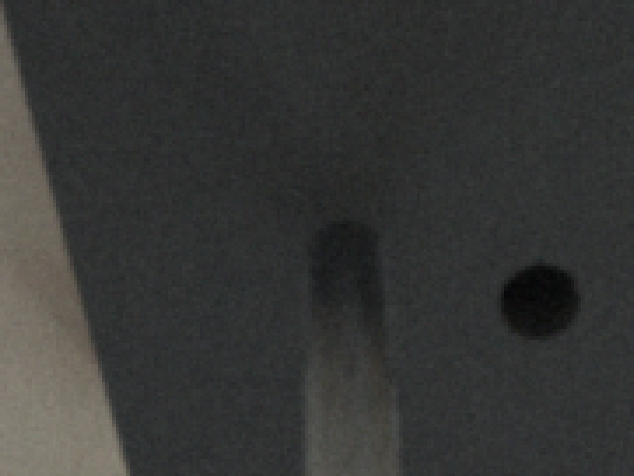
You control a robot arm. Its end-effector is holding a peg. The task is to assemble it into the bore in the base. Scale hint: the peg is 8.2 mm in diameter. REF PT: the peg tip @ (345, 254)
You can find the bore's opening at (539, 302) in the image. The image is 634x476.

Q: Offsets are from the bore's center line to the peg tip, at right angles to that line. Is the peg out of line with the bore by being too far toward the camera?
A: Yes
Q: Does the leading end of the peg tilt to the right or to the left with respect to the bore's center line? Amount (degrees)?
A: right, 4 degrees
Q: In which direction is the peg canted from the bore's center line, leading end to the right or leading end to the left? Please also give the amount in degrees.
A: right, 4 degrees
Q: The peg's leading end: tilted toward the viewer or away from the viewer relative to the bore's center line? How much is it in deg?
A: toward, 10 degrees
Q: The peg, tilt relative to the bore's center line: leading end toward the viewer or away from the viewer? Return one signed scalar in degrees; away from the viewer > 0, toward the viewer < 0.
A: -10
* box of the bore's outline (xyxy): [498, 264, 580, 339]
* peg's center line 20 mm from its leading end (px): (349, 375)
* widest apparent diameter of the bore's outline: 83 px
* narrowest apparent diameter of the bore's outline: 74 px
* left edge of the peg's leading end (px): (305, 262)
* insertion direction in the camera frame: [-0.11, -0.45, 0.89]
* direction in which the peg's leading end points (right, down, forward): [-0.07, -0.61, 0.79]
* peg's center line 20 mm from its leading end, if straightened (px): (356, 340)
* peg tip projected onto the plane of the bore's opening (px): (343, 238)
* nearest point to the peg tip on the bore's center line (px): (545, 318)
